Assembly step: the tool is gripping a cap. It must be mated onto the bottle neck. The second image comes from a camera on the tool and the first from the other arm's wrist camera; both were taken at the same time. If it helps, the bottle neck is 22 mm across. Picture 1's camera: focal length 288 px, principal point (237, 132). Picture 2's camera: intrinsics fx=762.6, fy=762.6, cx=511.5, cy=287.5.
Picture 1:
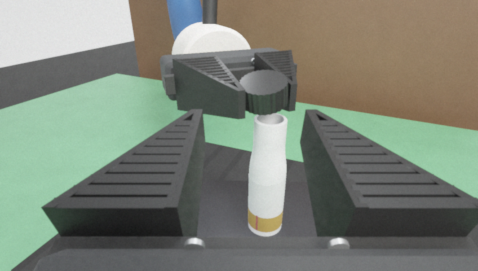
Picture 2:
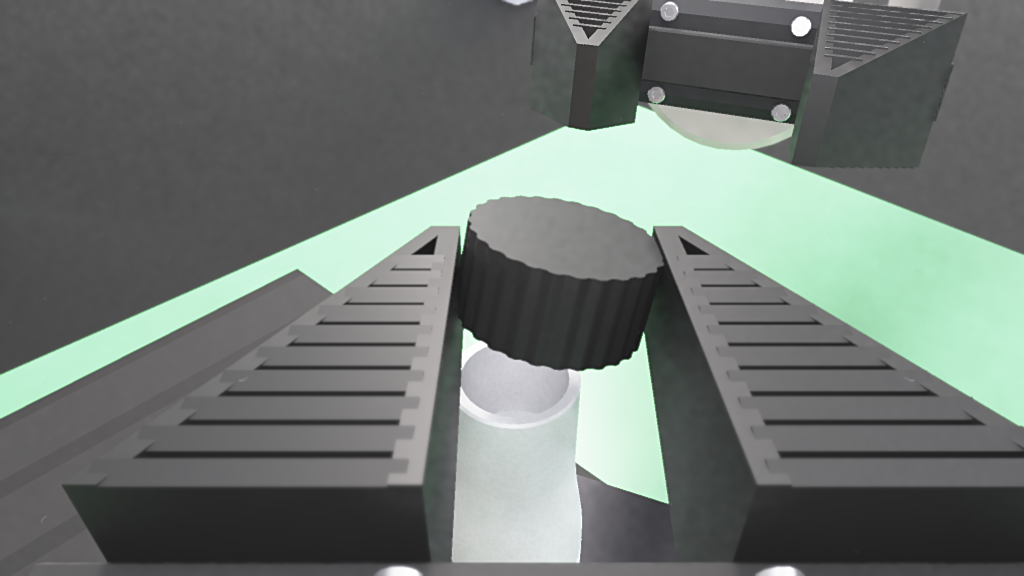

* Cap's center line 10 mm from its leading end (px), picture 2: (561, 259)
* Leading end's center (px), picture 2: (547, 317)
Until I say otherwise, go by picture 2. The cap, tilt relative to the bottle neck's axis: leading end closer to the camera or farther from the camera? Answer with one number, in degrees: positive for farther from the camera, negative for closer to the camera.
-11
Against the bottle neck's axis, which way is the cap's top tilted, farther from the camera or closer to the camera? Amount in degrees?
11° farther
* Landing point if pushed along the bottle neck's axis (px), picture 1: (263, 119)
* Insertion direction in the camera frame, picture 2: [0.00, 0.79, 0.61]
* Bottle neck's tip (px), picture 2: (514, 376)
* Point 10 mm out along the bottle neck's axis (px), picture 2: (514, 330)
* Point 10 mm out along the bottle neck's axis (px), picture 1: (271, 104)
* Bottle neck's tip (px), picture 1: (270, 118)
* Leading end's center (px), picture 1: (264, 101)
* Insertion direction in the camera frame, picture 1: [0.00, 0.89, 0.45]
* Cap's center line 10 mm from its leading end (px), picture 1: (263, 87)
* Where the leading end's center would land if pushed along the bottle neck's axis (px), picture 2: (545, 376)
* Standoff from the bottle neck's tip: 12.7 mm
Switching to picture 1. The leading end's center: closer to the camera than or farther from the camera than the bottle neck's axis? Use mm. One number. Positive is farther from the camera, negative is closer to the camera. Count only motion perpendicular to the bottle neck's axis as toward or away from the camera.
-2.3
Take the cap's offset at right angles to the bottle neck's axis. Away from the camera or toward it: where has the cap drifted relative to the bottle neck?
Toward it
